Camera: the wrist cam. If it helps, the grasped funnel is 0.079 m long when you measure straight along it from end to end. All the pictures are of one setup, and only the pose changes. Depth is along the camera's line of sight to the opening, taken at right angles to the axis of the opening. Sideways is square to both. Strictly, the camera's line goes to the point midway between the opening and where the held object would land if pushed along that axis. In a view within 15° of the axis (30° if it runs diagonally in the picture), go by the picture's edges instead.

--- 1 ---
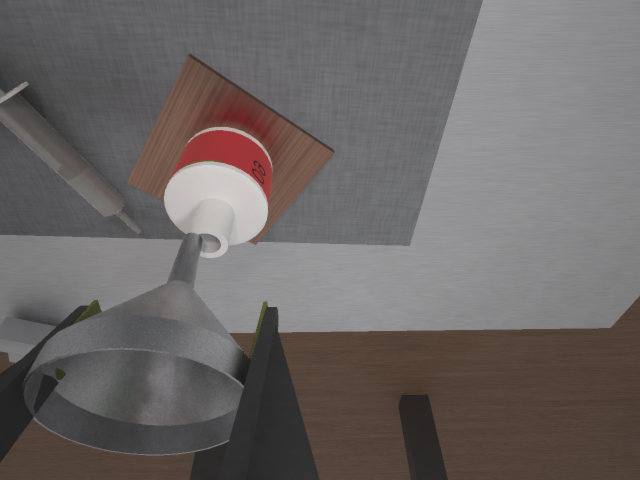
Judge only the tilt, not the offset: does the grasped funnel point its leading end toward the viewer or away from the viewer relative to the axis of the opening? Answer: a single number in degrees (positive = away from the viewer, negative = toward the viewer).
+3
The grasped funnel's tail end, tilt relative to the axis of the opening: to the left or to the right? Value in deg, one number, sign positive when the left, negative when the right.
-2
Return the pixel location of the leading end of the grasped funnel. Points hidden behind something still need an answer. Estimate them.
(192, 239)
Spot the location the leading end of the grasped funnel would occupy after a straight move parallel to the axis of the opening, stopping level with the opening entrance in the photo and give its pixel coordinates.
(193, 238)

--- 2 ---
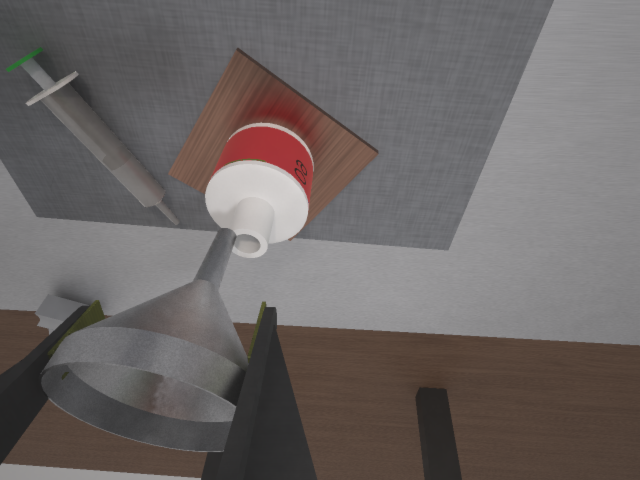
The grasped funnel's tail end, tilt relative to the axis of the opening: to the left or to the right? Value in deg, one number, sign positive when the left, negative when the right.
+3
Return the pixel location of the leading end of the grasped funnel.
(227, 234)
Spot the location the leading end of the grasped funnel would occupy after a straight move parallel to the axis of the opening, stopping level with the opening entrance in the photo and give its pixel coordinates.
(227, 234)

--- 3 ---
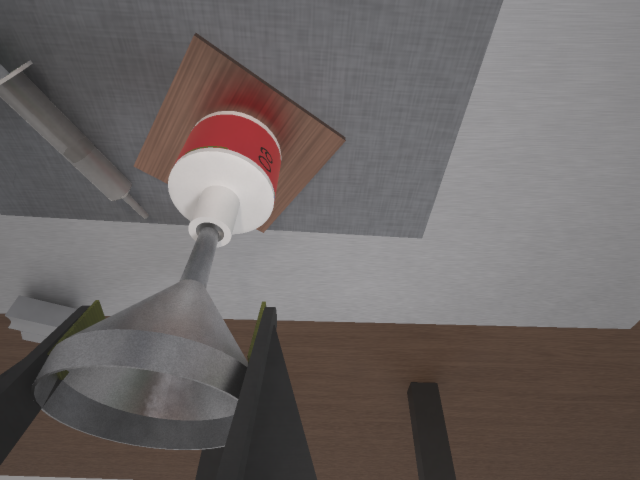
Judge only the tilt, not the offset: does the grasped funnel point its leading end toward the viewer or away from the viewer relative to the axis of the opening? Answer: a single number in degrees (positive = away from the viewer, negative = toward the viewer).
0
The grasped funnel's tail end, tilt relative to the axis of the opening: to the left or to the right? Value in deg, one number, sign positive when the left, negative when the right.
0
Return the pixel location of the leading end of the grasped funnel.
(209, 233)
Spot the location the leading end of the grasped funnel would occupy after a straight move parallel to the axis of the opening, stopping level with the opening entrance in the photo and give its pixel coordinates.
(210, 232)

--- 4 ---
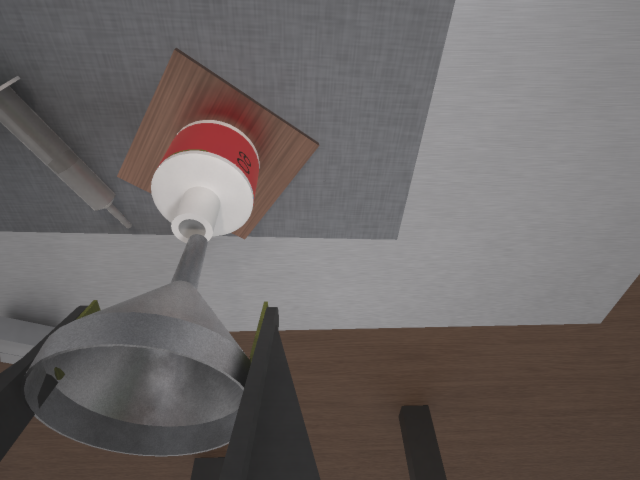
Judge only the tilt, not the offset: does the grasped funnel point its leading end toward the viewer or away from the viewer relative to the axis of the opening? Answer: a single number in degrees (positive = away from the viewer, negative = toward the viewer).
+2
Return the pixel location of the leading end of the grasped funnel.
(198, 241)
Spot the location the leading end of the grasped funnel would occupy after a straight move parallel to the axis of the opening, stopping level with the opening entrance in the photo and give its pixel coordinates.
(202, 229)
